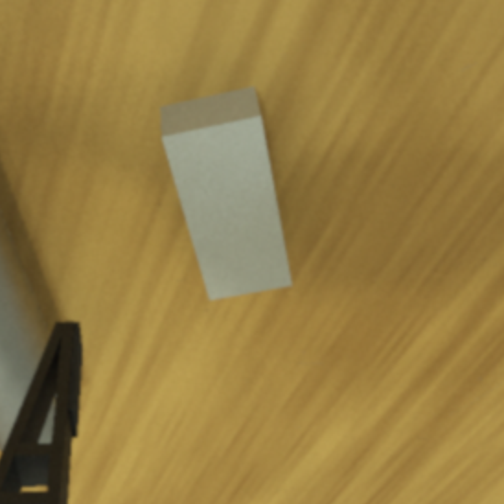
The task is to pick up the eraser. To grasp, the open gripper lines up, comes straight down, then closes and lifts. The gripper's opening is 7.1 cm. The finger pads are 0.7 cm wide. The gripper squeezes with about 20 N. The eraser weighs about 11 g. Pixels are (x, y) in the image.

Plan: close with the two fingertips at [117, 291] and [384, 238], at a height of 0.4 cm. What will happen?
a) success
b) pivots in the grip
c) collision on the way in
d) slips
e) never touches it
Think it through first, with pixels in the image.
Way in: clear.
The fingers overlap it by 0.7 cm from their tips.
Width at the pads: 2.1 cm
Once gripped, the pads press on it head-on.
Weight: about 11 g
Center of mass: [230, 201], 2.5 cm horizontally from the middle of where it's gripped
The pads can hold that.
Answer: a
